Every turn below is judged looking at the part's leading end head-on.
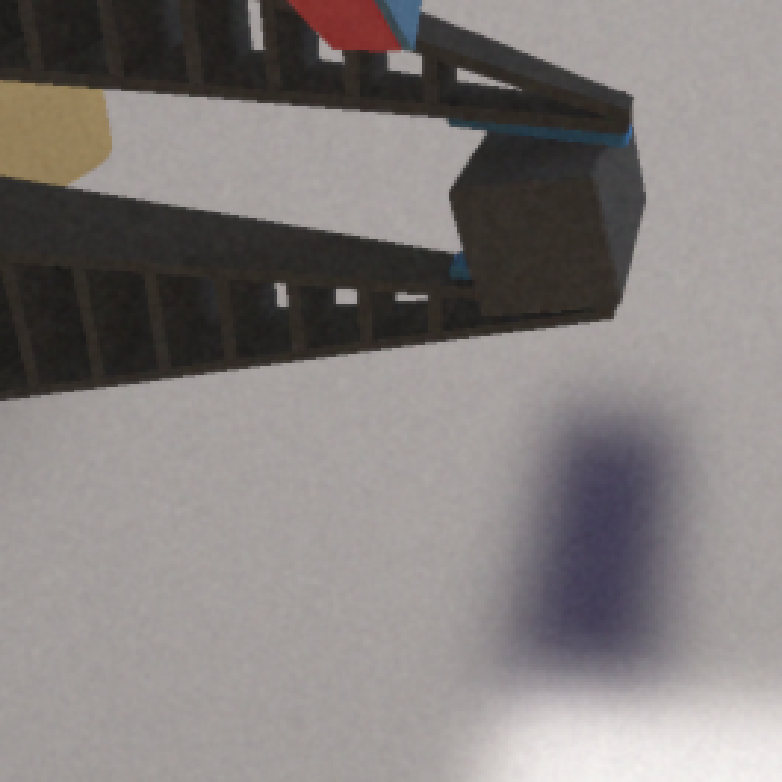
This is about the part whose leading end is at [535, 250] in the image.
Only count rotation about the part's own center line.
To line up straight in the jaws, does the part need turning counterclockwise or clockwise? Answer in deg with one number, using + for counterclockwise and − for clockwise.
-13.6

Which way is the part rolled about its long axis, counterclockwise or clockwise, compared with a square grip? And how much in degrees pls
counterclockwise, 13.6 degrees
